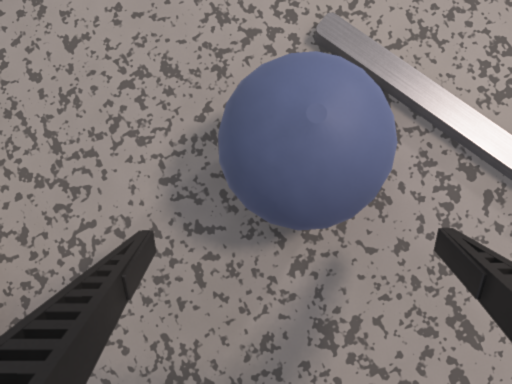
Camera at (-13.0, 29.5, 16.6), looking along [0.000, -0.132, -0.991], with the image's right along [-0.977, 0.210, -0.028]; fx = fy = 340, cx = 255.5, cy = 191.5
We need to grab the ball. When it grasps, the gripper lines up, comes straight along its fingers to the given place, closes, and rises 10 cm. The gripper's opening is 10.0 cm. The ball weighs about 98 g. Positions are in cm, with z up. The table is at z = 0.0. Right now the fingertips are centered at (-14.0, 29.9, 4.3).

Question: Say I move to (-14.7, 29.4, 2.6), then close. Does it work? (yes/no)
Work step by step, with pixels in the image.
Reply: Open fingertips: (184, 225) and (429, 223)
Their height above the table: 2.6 cm
Way in: clear.
The fingers overlap it by 1.2 cm from their tips.
They meet a corner or a slope.
That's too steep for friction to hold.
Answer: no
